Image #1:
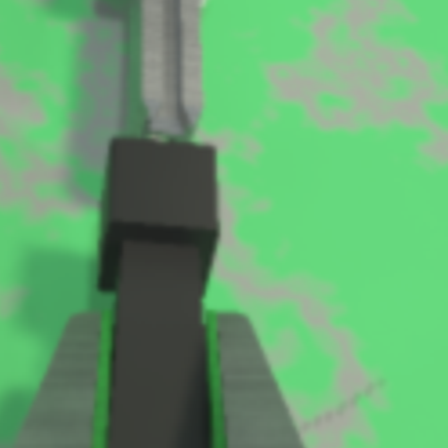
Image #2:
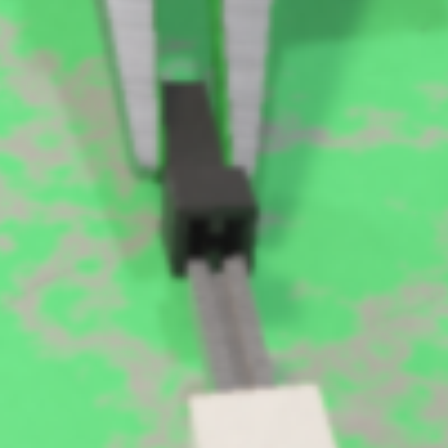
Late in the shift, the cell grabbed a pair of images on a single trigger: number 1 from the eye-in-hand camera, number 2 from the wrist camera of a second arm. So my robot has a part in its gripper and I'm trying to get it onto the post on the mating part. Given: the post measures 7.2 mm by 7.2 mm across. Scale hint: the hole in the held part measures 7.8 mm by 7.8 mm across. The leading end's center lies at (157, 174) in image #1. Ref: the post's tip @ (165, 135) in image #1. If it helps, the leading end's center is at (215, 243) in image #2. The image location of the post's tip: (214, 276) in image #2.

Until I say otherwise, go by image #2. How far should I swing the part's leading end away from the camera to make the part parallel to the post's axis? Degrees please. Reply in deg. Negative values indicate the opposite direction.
3.2
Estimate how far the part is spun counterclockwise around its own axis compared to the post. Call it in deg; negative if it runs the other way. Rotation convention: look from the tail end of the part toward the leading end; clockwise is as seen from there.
6.3
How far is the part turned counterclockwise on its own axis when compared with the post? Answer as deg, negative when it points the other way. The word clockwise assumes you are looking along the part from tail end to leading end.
6.3
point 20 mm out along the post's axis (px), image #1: (166, 271)
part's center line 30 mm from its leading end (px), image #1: (157, 421)
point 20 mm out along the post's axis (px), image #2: (194, 197)
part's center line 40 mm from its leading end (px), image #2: (174, 114)
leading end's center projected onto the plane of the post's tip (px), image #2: (222, 272)
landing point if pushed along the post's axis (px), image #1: (157, 129)
